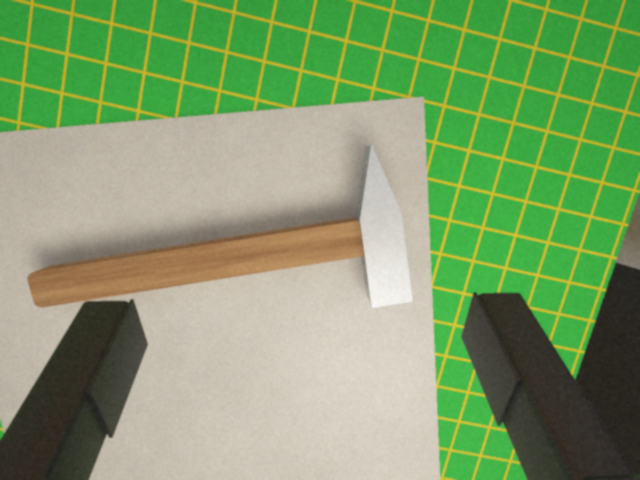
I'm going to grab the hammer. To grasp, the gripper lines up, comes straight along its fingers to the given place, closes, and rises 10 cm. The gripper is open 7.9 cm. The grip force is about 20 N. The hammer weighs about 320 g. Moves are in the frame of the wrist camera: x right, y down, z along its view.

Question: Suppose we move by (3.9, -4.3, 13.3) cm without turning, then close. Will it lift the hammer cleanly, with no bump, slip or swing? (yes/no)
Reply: yes

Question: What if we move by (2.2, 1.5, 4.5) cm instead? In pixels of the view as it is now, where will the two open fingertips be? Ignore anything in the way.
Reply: (260, 339) and (485, 334)

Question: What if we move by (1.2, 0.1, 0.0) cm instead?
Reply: (191, 327) and (515, 320)

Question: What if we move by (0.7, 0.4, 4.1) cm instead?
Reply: (213, 310) and (446, 305)

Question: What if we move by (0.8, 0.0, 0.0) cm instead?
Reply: (173, 322) and (497, 315)

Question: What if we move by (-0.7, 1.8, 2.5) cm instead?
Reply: (153, 367) and (415, 361)

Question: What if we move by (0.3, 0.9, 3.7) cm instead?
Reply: (197, 327) and (435, 322)

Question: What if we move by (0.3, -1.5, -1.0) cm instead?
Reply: (135, 263) and (493, 257)
